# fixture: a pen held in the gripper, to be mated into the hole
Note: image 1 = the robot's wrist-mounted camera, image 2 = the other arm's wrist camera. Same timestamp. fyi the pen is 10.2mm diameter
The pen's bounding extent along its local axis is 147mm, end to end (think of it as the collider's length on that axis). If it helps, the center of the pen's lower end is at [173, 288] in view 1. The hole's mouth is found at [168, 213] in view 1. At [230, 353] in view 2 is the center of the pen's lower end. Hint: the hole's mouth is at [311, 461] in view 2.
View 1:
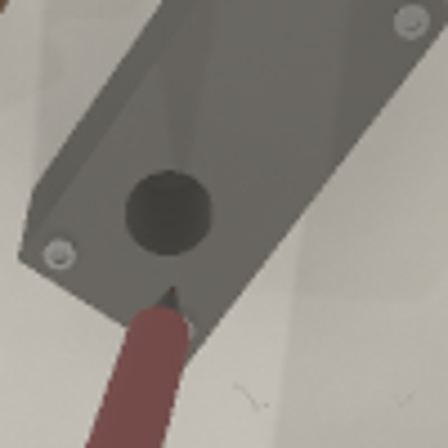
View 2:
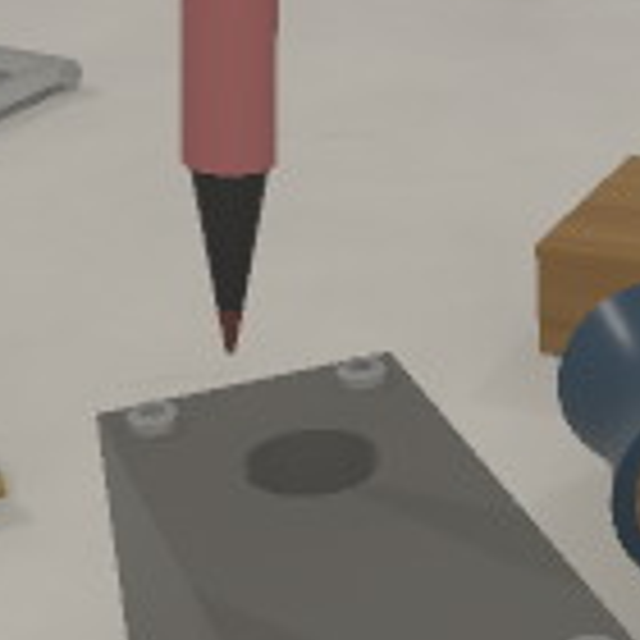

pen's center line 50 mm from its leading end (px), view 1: [137, 405]
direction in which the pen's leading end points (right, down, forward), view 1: [0.17, -0.37, 0.91]
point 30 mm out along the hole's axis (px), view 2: [289, 215]
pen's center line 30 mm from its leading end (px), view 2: [229, 92]
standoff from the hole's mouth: 11.6 mm
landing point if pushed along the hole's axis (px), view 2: [240, 444]
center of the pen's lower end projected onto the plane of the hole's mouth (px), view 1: [172, 265]
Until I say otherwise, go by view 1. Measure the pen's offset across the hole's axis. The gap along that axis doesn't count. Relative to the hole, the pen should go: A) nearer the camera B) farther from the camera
A
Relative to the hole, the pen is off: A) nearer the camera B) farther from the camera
B
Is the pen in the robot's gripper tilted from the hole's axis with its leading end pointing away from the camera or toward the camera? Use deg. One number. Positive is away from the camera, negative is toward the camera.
1.5
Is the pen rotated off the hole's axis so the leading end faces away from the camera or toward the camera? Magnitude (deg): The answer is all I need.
away, 1.5°
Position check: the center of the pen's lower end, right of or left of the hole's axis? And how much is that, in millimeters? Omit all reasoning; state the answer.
right, 0.4 mm
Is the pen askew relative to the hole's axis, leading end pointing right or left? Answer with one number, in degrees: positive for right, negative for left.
6.6
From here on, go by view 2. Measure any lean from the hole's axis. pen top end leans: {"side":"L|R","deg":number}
{"side":"R","deg":5.3}
